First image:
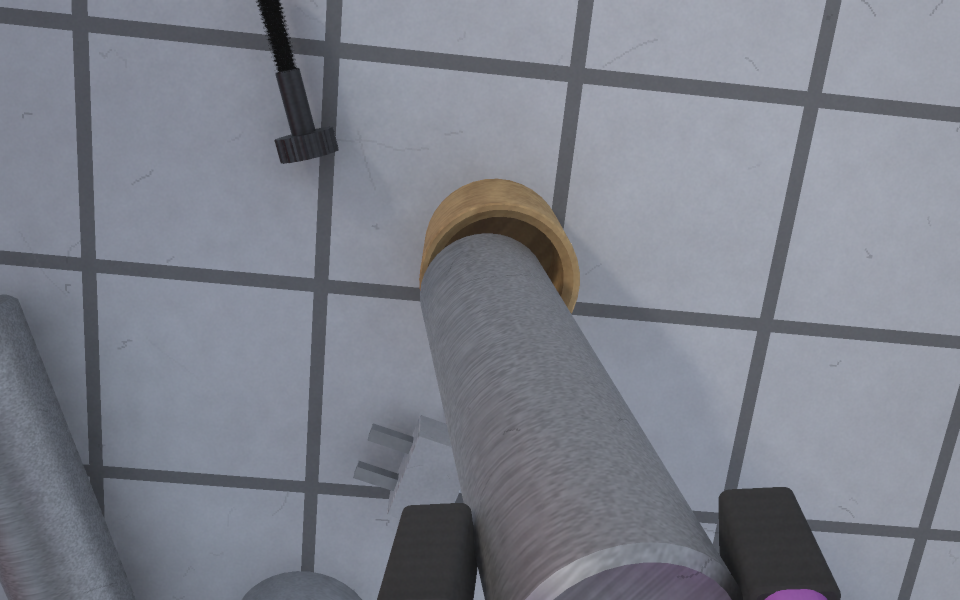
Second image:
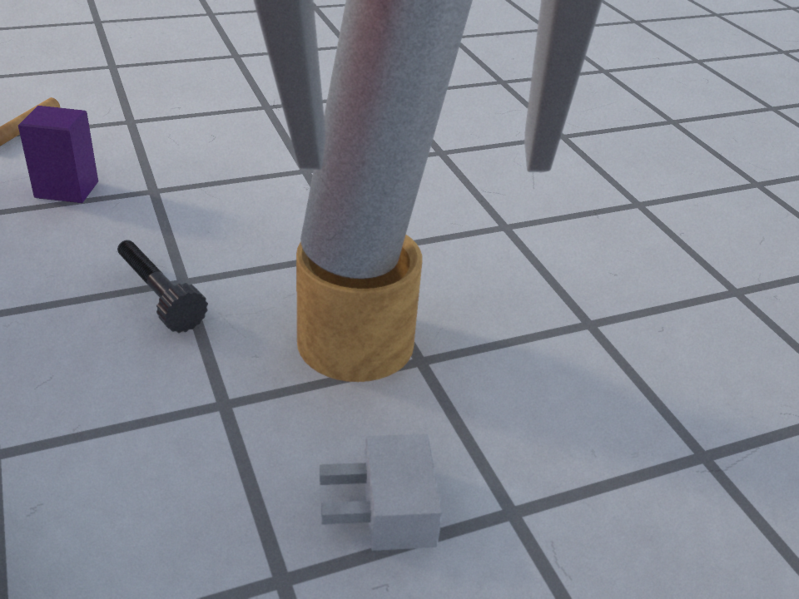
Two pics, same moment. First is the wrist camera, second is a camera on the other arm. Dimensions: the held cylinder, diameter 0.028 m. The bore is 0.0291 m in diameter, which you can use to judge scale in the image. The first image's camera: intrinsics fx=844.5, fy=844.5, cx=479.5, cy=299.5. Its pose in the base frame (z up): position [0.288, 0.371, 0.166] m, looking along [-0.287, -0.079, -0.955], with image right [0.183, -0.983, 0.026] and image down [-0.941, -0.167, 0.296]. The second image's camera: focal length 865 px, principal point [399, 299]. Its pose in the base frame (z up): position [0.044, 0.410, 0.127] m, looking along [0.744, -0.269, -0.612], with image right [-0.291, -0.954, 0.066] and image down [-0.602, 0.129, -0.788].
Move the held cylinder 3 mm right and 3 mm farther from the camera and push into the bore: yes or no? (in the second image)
No. Tilt the held cylinder's back end 9 deg left and 2 deg farther from the camera, pivoting on its tip. Then make that move, and push it straight in.

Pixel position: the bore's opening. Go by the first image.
[499, 282]

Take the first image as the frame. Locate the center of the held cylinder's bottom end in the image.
[482, 291]

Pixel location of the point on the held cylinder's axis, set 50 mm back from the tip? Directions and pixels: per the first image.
[529, 406]

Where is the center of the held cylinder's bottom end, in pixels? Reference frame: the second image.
[349, 249]

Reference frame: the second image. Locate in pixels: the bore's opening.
[359, 253]

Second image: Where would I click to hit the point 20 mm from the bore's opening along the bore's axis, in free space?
[362, 193]

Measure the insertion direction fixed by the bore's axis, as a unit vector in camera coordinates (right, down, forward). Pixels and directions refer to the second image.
[-0.07, 0.79, 0.61]

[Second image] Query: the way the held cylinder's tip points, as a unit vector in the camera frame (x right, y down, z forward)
[-0.22, 0.75, 0.62]

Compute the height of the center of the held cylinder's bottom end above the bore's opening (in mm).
3 mm

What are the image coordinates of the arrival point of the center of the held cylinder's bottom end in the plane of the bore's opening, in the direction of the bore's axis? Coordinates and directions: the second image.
[349, 258]

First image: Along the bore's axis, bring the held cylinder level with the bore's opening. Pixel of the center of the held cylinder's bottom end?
[482, 287]

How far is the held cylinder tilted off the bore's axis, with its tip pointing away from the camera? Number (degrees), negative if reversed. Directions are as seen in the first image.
-7
